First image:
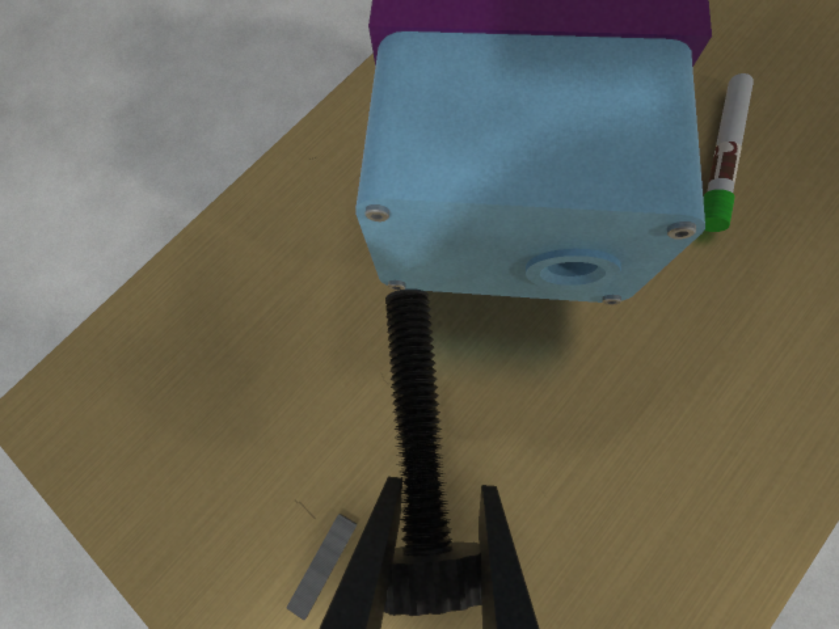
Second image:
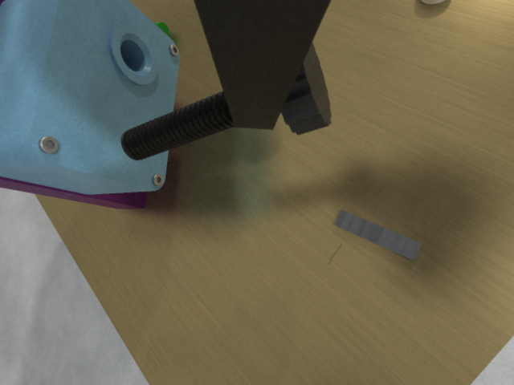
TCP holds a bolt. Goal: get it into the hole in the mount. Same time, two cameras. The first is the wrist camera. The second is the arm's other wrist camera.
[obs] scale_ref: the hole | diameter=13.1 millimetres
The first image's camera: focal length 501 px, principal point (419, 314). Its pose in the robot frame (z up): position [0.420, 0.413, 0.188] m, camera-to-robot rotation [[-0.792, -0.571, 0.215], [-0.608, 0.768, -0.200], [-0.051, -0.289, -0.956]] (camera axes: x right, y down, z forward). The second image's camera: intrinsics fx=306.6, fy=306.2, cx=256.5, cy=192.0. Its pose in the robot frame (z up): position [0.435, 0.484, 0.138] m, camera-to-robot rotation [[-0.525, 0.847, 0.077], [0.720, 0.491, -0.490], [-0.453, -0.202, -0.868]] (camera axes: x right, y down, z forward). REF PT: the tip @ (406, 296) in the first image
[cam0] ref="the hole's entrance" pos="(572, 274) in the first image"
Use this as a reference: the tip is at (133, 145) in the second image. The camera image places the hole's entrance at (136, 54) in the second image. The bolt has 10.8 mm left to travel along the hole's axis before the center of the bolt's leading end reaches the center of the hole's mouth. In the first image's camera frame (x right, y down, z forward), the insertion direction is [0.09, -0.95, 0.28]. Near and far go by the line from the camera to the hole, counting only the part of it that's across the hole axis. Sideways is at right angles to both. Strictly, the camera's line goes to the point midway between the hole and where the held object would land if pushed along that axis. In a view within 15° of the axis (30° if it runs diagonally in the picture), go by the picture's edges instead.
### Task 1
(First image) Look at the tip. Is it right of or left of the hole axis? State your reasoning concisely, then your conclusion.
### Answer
Tip at (406, 296), hole at (572, 274)
Gap along the axis ≈ 10.8 mm
Pushed straight in, it lands at (410, 258)
Its miss has a component of 161.9 px left
Scale that way ≈ 3.72 px/mm
Offset = 161.9 / 3.72 = 43.5 mm
Final answer: Left
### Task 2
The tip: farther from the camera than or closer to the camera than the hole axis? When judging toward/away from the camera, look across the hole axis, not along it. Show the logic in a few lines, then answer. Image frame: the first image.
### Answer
The first image: tip at (406, 296), hole at (572, 274)
The second image: tip at (133, 145), hole at (136, 54)
Let g be the gap along the axis, d the offset away from the first image's camera, and s the offset to the right in the first image
s ≈ -43.5 mm
In the first image it looks 4.9 mm out along the axis: 0.93 g + 0.36 d + 0.06 s = 4.9
In the second image it looks 27.9 mm across the axis (down is positive): 0.67 d - 0.74 s = 27.9
Solving: g = 10.6 mm, d = -6.4 mm
Final answer: Closer
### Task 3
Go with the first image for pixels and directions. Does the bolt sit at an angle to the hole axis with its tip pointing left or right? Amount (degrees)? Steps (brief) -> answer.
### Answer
Tip at (406, 296)
50 mm back along its center line: (423, 495)
If it were straight, that would be at (386, 495)
The difference has a component of 36.6 px right
At about 4.2 px/mm, that's 36.6 / 4.2 = 8.7 mm
Its tail end leans asin(8.7 / 50) = 10° that way, so its tip points left
Final answer: Left, 10°
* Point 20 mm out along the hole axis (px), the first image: (571, 345)
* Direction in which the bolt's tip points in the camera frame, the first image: [-0.09, -0.95, 0.30]
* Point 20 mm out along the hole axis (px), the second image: (172, 42)
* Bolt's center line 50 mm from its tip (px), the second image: (249, 101)
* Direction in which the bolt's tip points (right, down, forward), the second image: [-0.88, 0.21, 0.42]
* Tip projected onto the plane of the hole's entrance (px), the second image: (113, 148)
